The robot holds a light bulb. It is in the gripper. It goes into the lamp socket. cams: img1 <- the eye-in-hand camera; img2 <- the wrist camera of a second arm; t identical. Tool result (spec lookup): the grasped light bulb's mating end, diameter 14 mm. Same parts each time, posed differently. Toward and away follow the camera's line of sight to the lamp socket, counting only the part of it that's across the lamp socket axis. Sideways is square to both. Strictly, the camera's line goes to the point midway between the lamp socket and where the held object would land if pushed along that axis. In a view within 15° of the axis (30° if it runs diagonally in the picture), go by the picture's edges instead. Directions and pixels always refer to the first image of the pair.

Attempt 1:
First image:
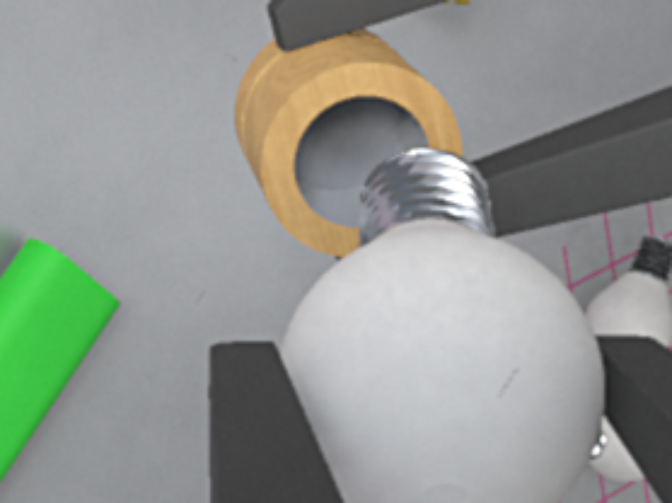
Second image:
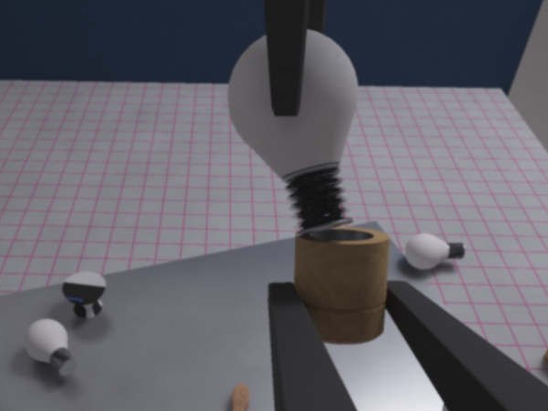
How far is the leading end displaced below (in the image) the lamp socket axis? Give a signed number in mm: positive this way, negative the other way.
3.6
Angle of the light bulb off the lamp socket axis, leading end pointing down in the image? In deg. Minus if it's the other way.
-17
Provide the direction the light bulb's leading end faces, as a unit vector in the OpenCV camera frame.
[0.12, -0.60, 0.79]

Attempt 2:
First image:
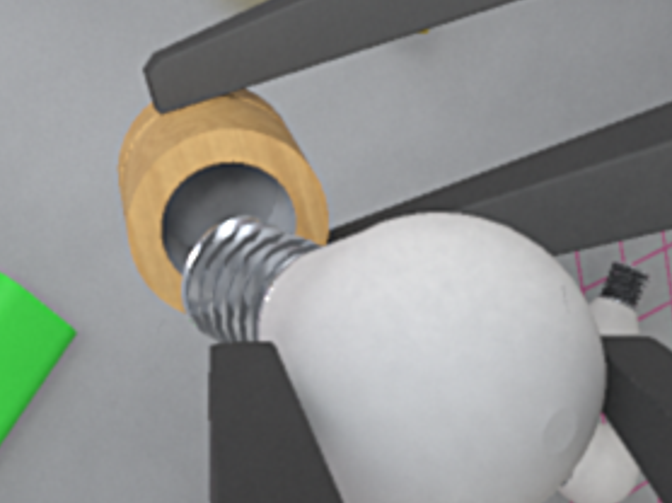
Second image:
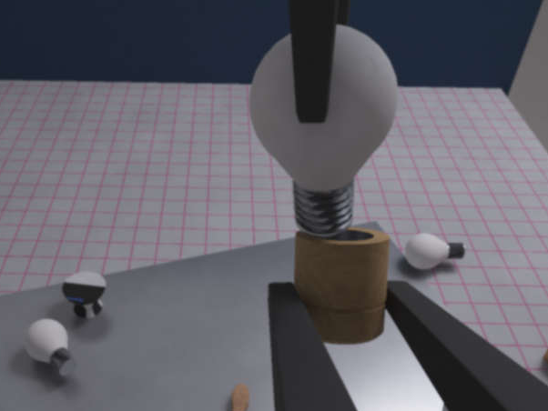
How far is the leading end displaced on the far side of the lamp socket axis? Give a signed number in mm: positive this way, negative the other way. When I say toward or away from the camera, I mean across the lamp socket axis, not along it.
4.1
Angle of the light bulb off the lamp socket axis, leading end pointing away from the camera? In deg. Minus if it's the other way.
-12
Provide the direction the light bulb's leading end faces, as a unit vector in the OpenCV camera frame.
[-0.55, -0.29, 0.79]

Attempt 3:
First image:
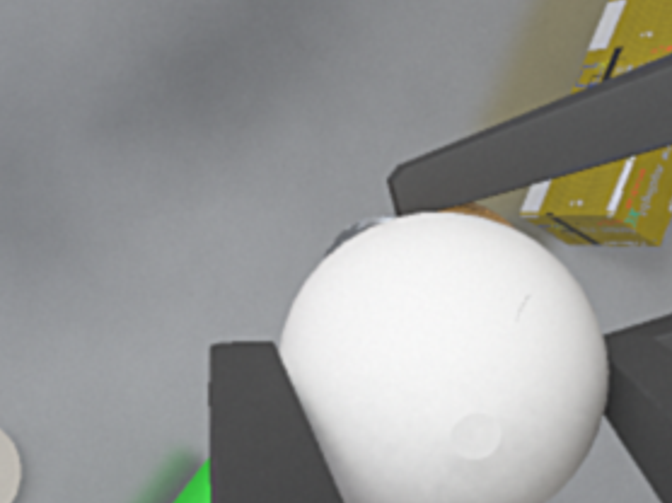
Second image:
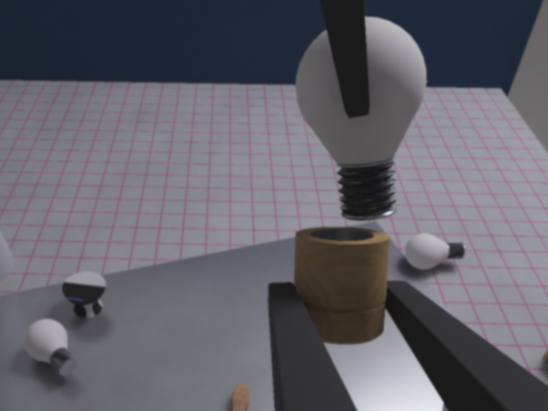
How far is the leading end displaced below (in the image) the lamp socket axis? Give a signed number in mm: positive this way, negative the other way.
-5.9
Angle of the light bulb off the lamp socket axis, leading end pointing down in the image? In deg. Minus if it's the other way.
-7
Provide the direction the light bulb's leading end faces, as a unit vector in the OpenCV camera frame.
[-0.01, -0.30, 0.95]

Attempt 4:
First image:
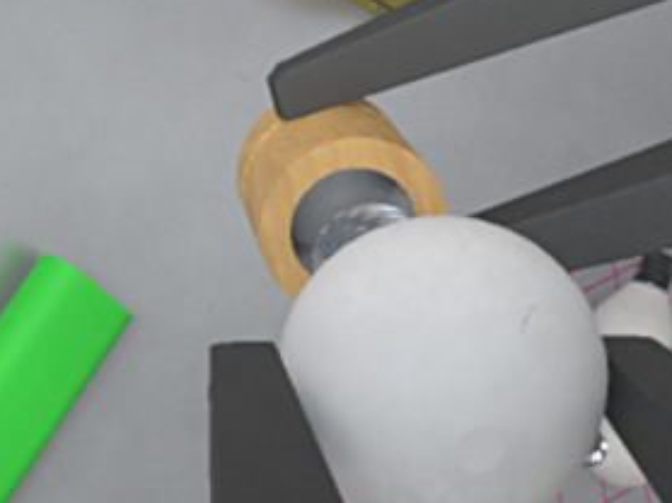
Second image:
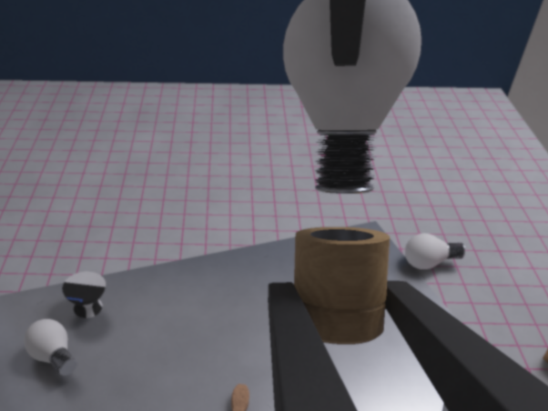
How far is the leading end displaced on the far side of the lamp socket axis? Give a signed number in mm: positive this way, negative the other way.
0.0
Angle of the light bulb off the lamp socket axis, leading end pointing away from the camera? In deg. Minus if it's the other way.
0
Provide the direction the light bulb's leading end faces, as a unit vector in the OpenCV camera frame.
[-0.04, -0.36, 0.93]
